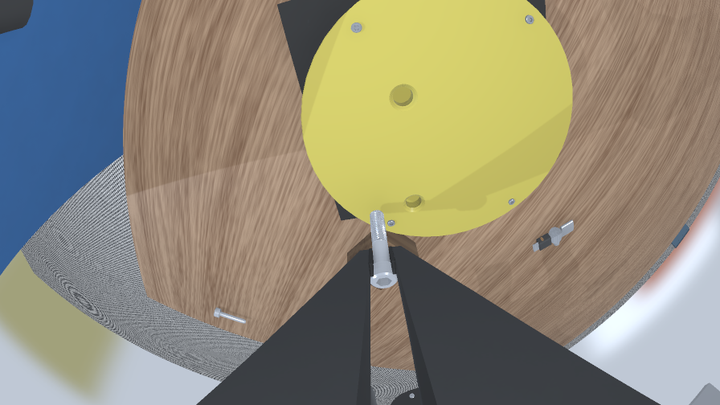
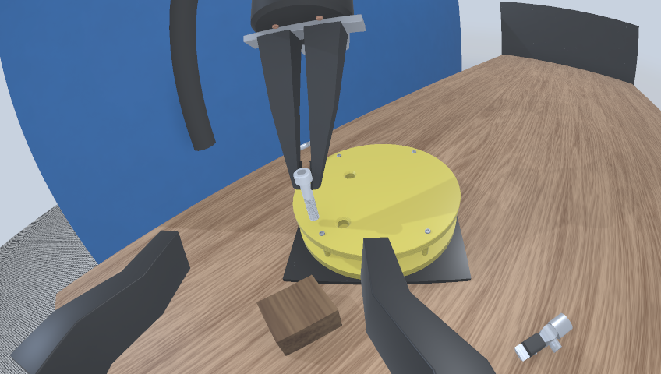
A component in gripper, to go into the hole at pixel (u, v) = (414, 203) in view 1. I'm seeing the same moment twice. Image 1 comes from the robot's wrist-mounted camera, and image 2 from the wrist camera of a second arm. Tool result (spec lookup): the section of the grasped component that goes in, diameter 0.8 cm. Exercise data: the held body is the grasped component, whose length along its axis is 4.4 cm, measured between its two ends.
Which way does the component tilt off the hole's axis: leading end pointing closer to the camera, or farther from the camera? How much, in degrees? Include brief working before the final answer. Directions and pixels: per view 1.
Leading end at [376, 215]
30 mm back along its center line: [381, 257]
If it were straight, that would be at [381, 257]
The difference has a component of 0.0 px closer to the camera
At about 1.31 px/mm, that's 0.0 / 1.31 = 0.0 mm
Its back end leans asin(0.0 / 30) = 0° that way
Final answer: 0°
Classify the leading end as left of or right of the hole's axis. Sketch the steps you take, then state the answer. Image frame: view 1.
Leading end at [376, 215], hole at [414, 203]
Gap along the axis ≈ 5.1 mm
Pushed straight in, it lands at [375, 209]
Its miss has a component of 38.6 px left
Scale that way ≈ 1.75 px/mm
Offset = 38.6 / 1.75 = 22.1 mm
Final answer: Left
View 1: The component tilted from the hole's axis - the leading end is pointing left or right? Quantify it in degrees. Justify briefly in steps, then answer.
Leading end at [376, 215]
30 mm back along its center line: [381, 257]
If it were straight, that would be at [381, 257]
The difference has a component of 0.0 px right
At about 2.09 px/mm, that's 0.0 / 2.09 = 0.0 mm
Its back end leans asin(0.0 / 30) = 0° that way
Final answer: 0°
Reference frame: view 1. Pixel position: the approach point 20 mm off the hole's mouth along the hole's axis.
[421, 228]
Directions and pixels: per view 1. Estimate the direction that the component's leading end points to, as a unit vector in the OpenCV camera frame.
[-0.03, -0.63, 0.77]
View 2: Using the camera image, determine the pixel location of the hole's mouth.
[342, 222]
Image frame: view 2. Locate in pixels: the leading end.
[314, 217]
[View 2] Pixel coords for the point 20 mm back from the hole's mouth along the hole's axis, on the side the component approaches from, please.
[339, 203]
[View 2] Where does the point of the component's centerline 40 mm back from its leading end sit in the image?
[303, 177]
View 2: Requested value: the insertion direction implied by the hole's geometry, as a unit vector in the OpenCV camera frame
[0.16, 0.77, 0.61]
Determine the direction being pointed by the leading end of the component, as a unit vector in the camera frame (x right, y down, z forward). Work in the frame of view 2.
[0.16, 0.77, 0.61]
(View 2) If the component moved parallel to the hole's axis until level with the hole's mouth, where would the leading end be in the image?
[315, 222]
